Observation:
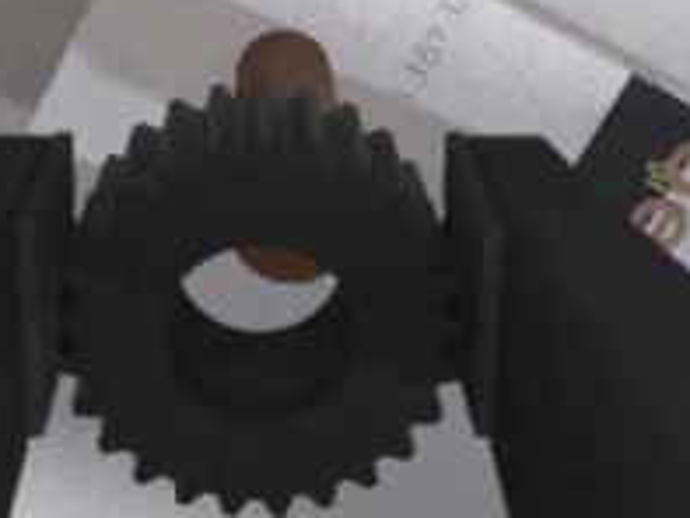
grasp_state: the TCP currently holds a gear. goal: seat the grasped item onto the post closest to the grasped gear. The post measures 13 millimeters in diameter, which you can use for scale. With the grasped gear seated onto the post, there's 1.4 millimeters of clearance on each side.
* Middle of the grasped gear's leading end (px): [259, 253]
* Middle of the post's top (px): [293, 227]
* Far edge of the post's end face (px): [294, 278]
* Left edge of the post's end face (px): [237, 229]
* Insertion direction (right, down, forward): [0.00, -0.26, 0.97]
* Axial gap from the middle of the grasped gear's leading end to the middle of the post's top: 6.3 mm
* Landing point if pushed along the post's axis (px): [259, 228]
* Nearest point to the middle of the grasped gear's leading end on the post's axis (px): [294, 252]
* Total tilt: 0°
